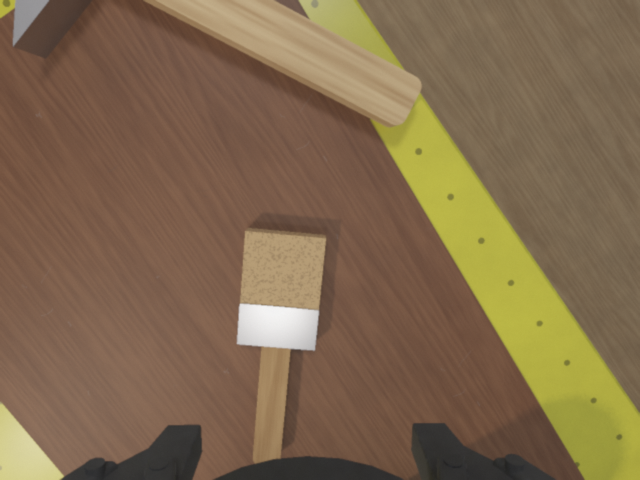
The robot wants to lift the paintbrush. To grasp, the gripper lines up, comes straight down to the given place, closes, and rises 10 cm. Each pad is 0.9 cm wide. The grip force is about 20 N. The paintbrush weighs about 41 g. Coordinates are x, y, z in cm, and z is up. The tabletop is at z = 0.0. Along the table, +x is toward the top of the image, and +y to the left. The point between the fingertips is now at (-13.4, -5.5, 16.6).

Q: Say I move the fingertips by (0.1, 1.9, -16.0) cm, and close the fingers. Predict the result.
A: It's held firmly, and lifts cleanly.

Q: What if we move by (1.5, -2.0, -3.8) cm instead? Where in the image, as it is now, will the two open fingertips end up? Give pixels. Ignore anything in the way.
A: (280, 336) and (446, 335)

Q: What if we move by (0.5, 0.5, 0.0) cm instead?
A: (183, 424) and (395, 423)

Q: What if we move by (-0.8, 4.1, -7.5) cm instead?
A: (148, 354) and (284, 353)

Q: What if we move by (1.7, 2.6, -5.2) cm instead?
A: (162, 318) and (318, 318)

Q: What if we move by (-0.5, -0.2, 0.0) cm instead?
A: (209, 456) and (417, 454)

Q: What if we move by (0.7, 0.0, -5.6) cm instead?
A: (231, 338) and (381, 338)

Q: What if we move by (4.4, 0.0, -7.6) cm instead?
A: (236, 238) and (376, 239)
